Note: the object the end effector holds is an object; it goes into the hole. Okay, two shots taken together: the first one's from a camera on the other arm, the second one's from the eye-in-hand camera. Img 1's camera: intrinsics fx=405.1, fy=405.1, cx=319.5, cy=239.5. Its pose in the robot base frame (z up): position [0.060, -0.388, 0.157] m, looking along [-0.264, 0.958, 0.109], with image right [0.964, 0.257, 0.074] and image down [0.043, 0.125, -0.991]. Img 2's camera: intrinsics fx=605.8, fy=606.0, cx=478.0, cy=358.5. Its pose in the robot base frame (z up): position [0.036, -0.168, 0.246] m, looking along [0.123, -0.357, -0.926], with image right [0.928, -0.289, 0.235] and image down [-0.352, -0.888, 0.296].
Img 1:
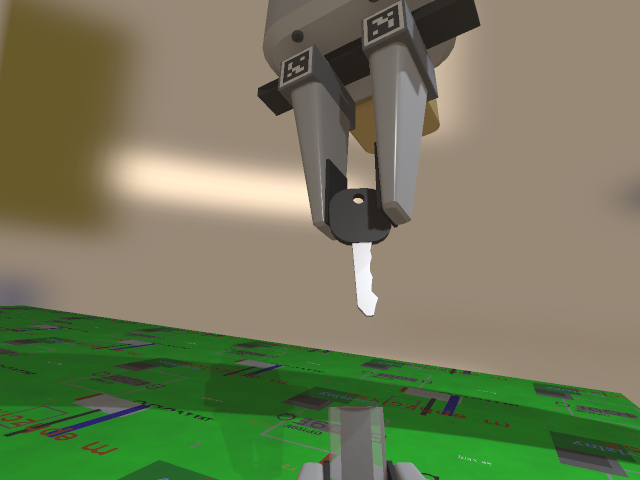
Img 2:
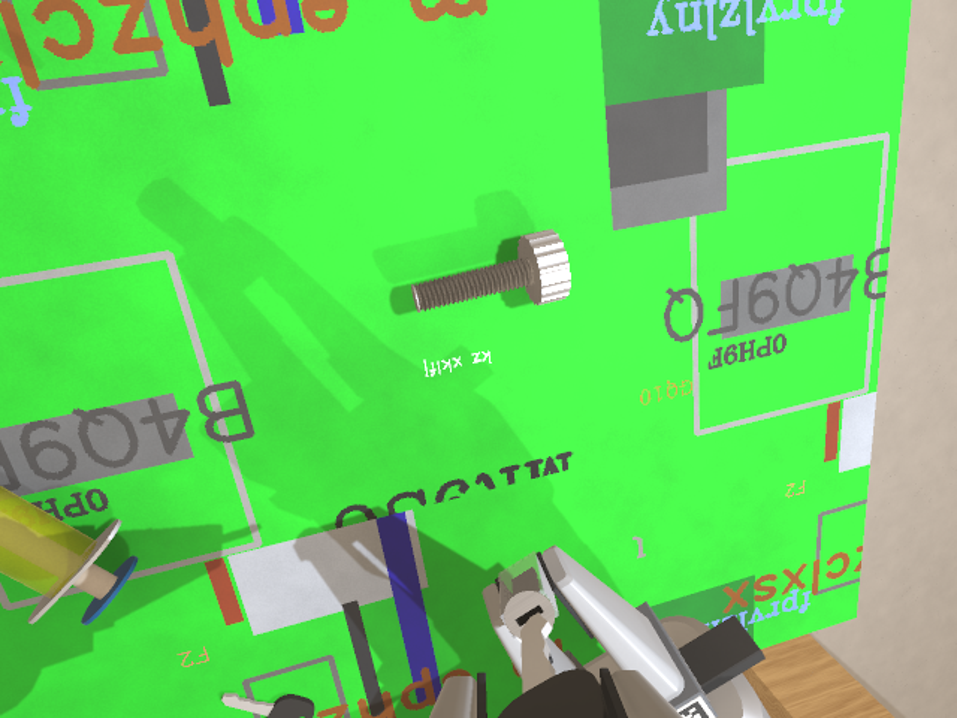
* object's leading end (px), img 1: [369, 316]
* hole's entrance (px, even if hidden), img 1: [354, 408]
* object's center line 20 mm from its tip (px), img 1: [363, 255]
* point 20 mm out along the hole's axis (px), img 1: [351, 328]
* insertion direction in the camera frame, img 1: [0.00, 0.90, -0.45]
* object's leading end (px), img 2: [536, 618]
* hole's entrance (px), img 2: [529, 615]
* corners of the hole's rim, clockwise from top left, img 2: [514, 619], [539, 604], [544, 611], [519, 626]
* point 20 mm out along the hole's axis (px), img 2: [535, 659]
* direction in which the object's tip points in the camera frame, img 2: [0.05, -0.08, 1.00]
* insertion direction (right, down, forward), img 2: [0.02, -0.05, 1.00]
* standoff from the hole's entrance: 26.2 mm
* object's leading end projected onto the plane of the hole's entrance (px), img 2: [528, 568]
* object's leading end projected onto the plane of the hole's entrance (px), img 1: [375, 410]

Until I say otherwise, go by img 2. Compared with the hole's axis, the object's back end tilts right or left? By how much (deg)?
left, 2°

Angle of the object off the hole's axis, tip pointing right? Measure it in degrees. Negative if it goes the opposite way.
2

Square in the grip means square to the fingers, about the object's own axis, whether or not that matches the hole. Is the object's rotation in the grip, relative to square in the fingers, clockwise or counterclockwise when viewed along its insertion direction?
Counterclockwise

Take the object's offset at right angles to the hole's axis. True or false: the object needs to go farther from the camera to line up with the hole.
True

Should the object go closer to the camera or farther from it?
Farther

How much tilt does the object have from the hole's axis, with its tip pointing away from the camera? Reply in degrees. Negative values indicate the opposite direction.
-1

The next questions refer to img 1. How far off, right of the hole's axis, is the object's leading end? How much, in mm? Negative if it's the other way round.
5.3

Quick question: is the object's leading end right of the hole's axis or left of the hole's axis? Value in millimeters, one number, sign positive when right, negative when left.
5.3
